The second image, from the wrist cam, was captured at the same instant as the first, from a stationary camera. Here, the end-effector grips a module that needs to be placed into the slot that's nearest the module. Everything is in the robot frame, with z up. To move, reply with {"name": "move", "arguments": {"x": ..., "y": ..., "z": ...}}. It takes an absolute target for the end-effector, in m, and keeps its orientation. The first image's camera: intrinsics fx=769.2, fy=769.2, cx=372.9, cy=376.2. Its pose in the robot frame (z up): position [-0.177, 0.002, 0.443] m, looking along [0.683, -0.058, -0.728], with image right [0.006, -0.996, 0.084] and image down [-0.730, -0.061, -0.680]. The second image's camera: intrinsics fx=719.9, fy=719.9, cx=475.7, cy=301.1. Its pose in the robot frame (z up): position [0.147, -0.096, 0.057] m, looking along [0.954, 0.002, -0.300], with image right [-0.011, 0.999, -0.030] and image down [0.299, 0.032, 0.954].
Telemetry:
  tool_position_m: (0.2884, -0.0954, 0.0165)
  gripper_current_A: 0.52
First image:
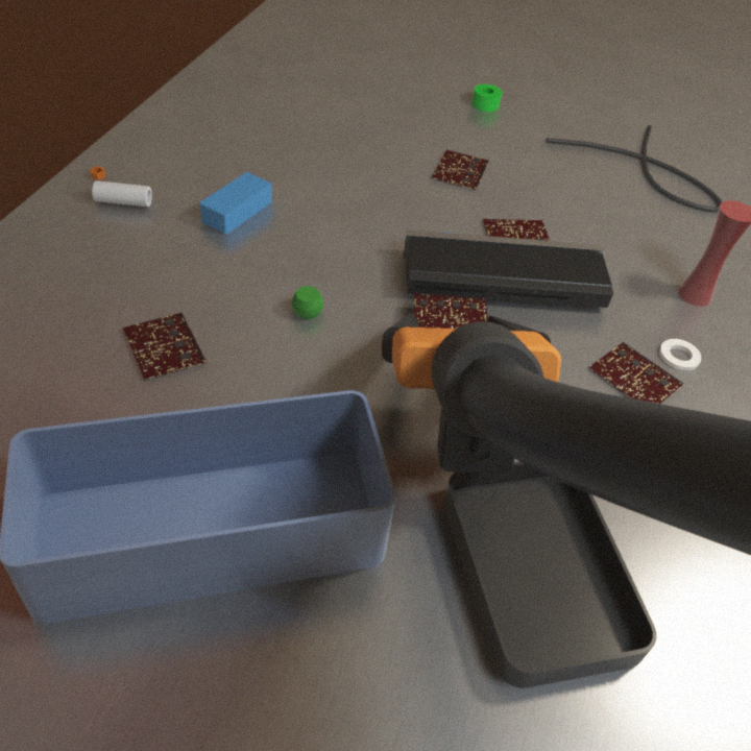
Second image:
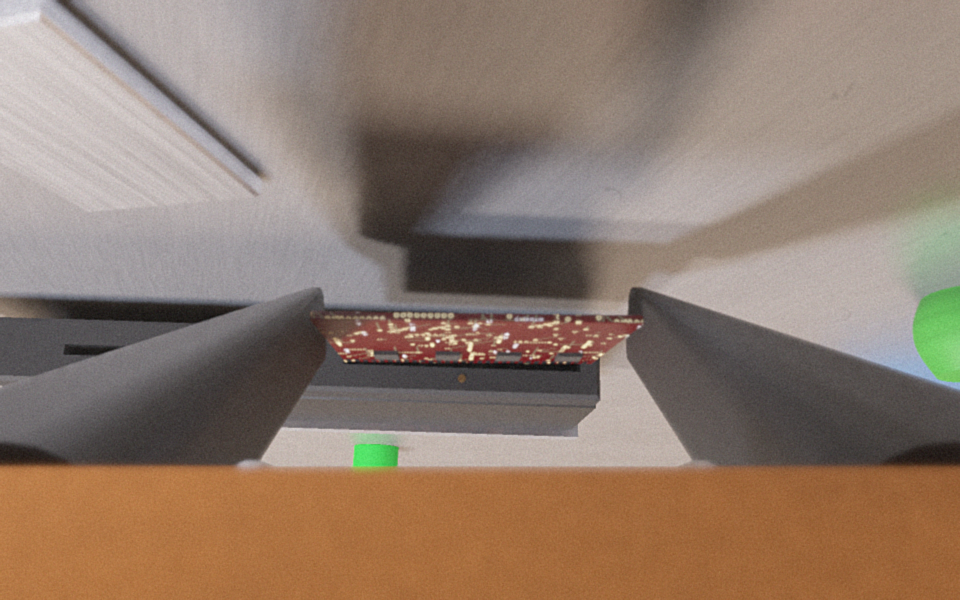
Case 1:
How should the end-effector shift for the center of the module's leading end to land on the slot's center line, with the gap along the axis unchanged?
{"name": "move", "arguments": {"x": 0.2884, "y": -0.0971, "z": 0.0149}}
